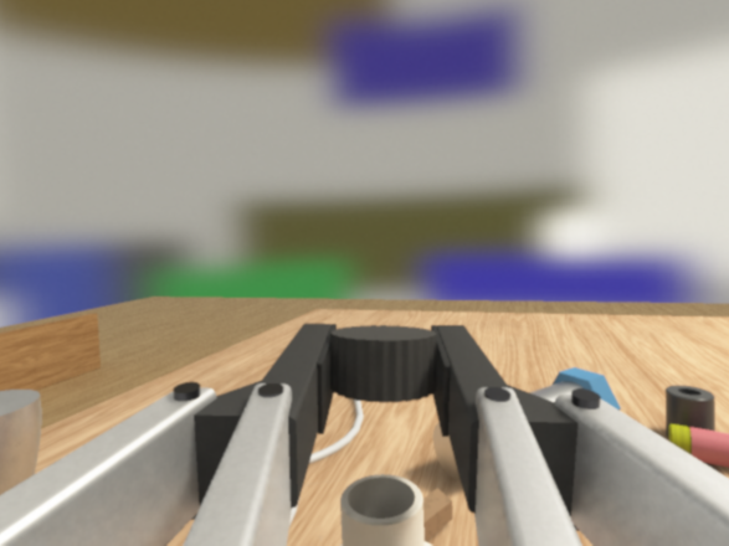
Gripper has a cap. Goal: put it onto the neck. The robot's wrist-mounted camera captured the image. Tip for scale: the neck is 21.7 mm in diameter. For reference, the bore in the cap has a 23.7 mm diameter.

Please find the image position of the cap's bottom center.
[383, 386]
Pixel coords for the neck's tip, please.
[381, 496]
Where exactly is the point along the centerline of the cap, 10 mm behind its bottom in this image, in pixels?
[383, 347]
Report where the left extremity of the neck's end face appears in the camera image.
[341, 497]
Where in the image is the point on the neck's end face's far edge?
[380, 474]
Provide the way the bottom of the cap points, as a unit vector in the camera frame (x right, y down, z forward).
[-0.01, 1.00, -0.05]
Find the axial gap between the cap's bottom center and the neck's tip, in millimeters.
29.9 mm
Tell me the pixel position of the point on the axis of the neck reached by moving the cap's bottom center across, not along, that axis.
[376, 384]
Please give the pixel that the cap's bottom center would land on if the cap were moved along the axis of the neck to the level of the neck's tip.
[387, 499]
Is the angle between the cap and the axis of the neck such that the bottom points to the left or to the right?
left
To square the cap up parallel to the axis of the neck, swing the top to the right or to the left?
left
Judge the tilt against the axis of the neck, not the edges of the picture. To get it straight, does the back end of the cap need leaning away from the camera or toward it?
Toward the camera
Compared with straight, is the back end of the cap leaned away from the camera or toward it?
Away from the camera
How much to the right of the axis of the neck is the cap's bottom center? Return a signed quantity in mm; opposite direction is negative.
1.6
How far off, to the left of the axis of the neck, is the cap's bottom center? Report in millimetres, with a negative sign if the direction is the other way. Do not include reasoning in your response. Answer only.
-1.6
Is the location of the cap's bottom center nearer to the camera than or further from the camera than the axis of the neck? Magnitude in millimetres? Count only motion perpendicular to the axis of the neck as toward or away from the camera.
nearer, 1.6 mm
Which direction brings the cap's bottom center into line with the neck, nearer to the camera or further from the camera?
further
